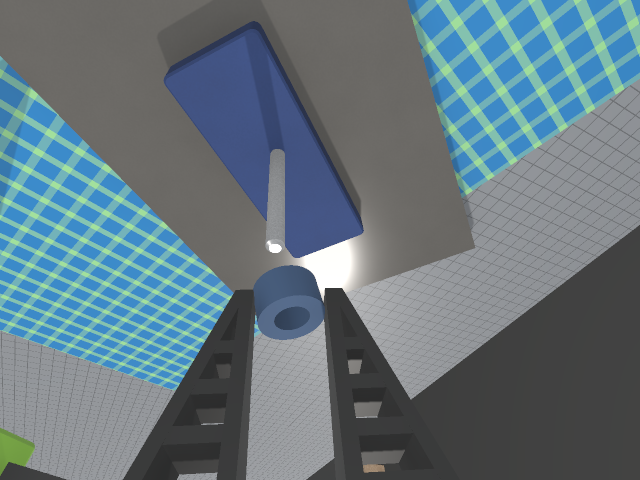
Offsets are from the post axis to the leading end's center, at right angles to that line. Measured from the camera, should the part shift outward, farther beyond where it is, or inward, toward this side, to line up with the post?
Outward

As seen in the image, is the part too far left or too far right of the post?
Too far right

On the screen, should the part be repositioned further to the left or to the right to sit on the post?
It should be repositioned further to the left.

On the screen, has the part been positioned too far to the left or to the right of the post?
It has been positioned too far to the right.

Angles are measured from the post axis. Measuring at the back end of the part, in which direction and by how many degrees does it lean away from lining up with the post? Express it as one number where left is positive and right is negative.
-10°
